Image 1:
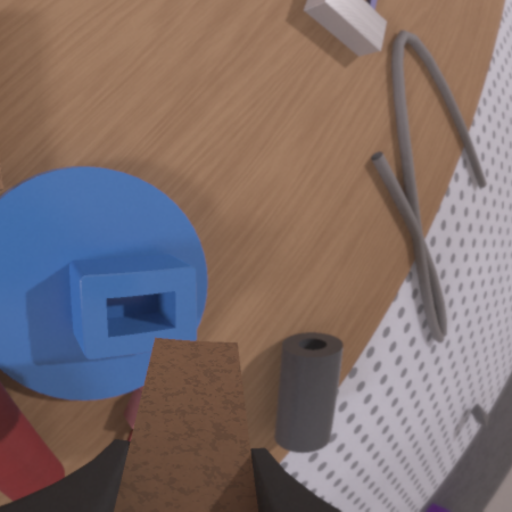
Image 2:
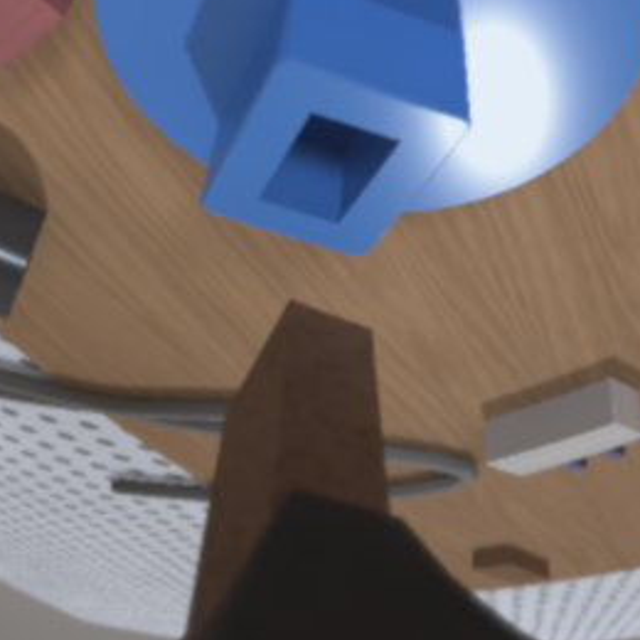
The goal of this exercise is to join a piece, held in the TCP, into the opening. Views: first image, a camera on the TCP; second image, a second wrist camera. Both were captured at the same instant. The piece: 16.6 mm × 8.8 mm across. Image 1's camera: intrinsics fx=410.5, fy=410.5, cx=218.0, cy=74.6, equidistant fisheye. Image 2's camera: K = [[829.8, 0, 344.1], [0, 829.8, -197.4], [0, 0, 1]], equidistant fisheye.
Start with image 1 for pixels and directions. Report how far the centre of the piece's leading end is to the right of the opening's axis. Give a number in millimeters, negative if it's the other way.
2

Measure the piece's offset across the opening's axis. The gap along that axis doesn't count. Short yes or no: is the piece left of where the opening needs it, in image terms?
No

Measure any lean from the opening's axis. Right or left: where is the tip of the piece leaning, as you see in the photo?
right

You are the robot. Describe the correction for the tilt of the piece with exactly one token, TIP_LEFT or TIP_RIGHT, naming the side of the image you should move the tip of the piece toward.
TIP_LEFT

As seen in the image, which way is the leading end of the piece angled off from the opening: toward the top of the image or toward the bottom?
top

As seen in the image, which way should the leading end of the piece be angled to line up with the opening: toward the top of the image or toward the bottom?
bottom

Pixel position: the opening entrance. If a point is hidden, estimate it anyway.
[142, 314]

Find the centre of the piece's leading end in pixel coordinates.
[195, 356]

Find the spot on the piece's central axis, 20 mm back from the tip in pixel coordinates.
[191, 419]

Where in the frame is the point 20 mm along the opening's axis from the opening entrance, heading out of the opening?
[174, 345]

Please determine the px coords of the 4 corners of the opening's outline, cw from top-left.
[106, 298], [175, 291], [176, 327], [108, 337]

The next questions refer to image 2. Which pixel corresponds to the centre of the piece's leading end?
[297, 370]

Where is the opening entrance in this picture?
[325, 172]

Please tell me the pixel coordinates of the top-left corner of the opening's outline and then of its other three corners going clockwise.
[311, 112], [401, 140], [338, 223], [257, 199]

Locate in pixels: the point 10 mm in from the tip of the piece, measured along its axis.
[293, 427]

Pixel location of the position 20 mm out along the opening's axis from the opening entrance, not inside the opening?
[310, 312]

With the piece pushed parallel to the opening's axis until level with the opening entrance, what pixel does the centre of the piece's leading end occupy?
[319, 180]

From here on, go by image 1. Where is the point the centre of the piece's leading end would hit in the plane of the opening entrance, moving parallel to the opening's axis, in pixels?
[149, 313]

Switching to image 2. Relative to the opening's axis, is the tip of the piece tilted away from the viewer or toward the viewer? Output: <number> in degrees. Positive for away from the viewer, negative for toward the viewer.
29.6

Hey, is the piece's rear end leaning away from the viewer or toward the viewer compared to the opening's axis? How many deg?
29.6° toward
